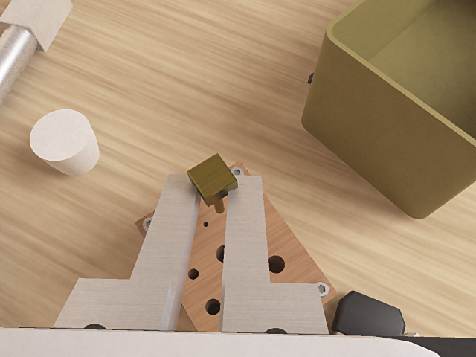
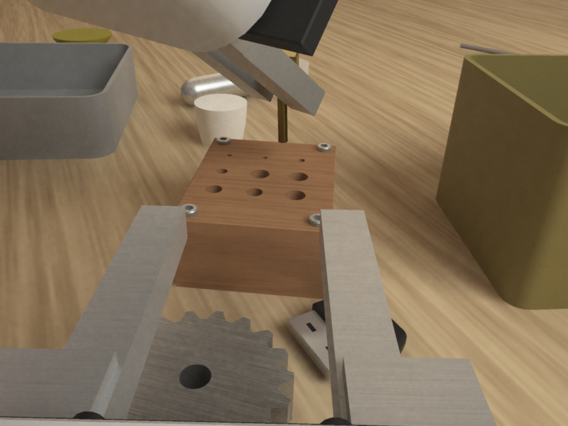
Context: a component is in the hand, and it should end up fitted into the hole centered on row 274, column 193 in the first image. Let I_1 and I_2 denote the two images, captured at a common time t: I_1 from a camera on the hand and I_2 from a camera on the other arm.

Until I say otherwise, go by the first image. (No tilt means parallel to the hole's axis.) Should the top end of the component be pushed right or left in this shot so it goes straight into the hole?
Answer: Right.
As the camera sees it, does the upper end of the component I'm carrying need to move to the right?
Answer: Yes
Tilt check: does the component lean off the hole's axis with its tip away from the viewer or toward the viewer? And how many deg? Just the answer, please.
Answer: Away, 0.9°
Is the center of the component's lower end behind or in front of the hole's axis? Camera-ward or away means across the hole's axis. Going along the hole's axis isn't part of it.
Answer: Behind
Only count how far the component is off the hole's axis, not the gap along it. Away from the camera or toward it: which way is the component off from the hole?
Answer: away
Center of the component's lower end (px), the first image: [219, 209]
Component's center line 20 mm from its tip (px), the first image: [216, 193]
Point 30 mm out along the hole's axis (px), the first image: [185, 258]
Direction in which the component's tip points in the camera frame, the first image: [0.03, 0.39, 0.92]
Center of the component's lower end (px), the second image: [283, 141]
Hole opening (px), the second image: [221, 171]
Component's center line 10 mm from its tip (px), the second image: [282, 119]
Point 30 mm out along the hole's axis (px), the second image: [219, 102]
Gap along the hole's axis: 0.86 cm
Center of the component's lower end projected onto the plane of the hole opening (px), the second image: [282, 159]
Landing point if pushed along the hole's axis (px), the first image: [220, 215]
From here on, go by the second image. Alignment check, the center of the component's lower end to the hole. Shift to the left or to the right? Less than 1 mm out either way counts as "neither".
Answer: Left
